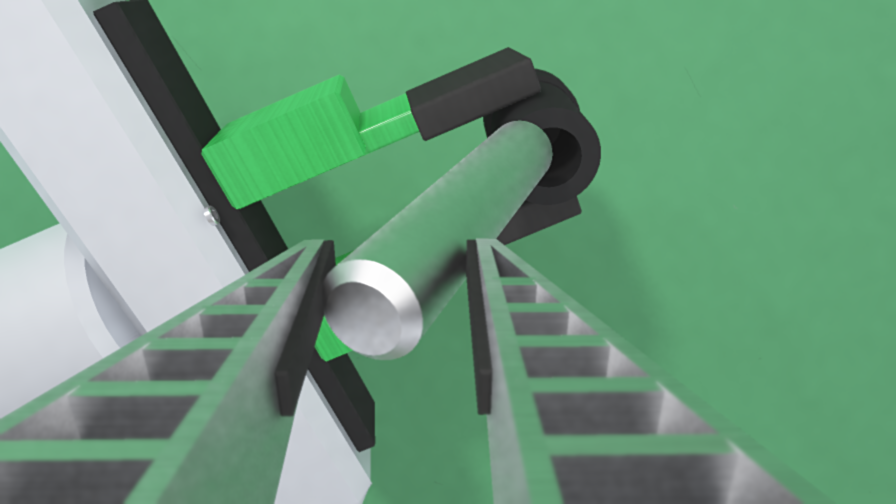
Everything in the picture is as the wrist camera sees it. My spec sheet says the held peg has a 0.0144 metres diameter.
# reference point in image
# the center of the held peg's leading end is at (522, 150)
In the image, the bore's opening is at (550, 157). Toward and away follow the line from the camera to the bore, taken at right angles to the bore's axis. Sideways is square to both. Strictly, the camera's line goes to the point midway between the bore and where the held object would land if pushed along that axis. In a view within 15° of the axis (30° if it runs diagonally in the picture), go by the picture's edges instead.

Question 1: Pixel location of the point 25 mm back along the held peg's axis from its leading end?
(490, 184)

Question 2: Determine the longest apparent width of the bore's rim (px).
63

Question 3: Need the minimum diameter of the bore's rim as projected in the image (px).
58

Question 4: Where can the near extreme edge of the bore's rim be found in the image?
(538, 130)

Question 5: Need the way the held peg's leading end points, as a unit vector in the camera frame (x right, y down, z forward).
[0.35, -0.40, 0.84]

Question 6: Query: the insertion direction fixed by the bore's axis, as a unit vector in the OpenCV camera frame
[-0.01, -0.43, 0.90]

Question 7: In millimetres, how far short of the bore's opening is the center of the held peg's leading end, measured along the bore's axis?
4.4 mm

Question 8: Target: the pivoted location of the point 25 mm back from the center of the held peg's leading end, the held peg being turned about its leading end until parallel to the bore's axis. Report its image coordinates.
(538, 188)

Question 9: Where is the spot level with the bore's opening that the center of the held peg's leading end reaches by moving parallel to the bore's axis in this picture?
(520, 144)

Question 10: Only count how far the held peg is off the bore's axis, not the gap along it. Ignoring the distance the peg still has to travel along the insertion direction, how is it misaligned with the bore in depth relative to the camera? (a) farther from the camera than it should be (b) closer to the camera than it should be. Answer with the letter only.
b

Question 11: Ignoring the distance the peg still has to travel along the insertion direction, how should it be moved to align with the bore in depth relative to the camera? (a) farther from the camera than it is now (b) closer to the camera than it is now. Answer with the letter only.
a

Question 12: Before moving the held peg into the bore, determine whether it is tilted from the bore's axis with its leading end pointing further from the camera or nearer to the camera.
further

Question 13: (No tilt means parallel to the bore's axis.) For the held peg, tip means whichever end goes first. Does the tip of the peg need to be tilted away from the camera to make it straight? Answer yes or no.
no

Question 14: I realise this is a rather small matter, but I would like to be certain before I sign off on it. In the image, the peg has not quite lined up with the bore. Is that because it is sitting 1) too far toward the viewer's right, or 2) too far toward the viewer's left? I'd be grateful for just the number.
2

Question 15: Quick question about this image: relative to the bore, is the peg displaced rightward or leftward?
It's displaced leftward.

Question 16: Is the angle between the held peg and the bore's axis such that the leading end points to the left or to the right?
right

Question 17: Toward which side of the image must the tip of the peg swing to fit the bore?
Left
